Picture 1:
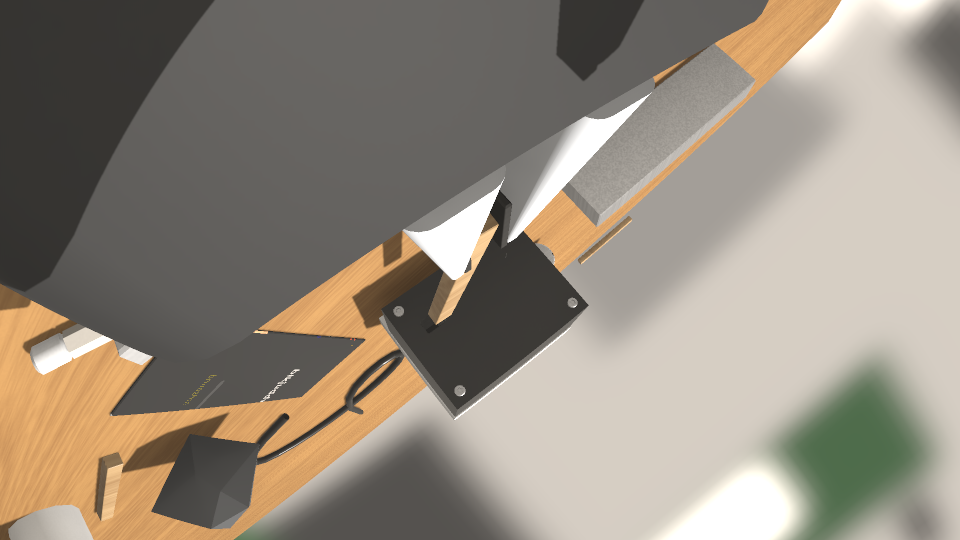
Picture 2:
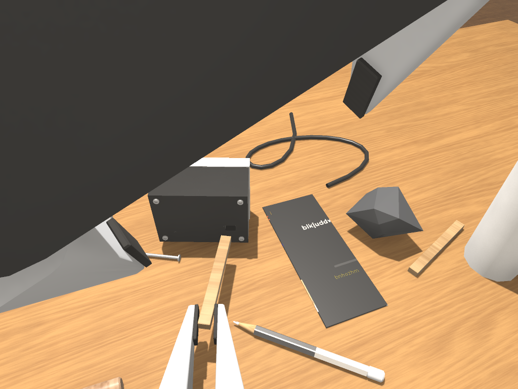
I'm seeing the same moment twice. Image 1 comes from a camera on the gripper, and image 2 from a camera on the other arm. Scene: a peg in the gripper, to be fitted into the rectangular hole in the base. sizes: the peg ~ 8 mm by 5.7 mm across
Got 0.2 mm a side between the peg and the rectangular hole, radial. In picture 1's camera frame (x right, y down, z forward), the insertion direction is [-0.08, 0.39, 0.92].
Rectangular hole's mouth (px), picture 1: (432, 322)
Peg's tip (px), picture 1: (439, 314)
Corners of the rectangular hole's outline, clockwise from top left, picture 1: (419, 322), (435, 310), (444, 322), (428, 333)
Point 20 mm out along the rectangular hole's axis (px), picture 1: (431, 307)
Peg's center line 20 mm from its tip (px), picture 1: (447, 297)
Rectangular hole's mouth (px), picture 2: (230, 228)
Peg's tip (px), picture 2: (226, 238)
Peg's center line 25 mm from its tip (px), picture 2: (219, 263)
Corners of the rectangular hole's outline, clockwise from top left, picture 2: (224, 225), (235, 225), (235, 230), (225, 230)
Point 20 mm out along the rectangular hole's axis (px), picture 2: (228, 248)
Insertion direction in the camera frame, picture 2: [0.01, -0.69, 0.72]
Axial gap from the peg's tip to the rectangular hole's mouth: 0.0118 m
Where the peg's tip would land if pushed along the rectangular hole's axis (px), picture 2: (227, 226)
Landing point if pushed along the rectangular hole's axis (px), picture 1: (439, 322)
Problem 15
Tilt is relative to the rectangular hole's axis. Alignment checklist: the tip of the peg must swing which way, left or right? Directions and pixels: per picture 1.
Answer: right
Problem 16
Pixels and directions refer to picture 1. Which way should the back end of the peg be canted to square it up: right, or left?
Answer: It should be canted left.
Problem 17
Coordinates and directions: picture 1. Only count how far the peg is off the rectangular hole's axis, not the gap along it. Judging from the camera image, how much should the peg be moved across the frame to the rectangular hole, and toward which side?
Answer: 3.2 mm toward the left
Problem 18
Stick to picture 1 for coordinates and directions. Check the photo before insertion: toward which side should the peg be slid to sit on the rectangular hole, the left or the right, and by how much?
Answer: The left, 3.2 mm
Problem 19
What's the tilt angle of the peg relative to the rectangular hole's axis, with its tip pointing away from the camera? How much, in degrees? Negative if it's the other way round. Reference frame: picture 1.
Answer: 0
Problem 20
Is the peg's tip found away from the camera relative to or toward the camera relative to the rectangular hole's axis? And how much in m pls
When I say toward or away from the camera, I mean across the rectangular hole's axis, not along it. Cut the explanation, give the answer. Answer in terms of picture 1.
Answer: 0.0002 m toward
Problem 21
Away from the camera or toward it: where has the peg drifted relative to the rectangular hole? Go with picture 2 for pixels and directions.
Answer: Toward it
